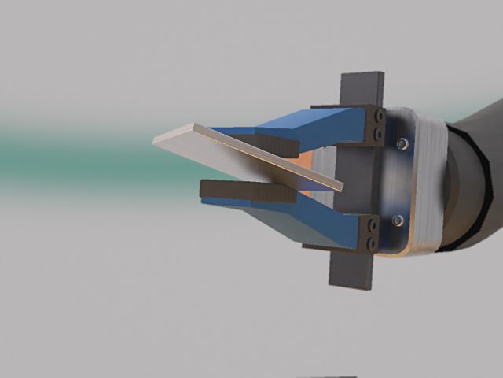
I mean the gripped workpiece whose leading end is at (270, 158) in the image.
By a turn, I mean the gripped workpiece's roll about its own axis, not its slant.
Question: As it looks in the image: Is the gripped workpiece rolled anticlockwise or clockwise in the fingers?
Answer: Clockwise
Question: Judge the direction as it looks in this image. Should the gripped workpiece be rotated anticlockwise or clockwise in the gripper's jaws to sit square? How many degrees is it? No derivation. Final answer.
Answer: Anticlockwise, 17°
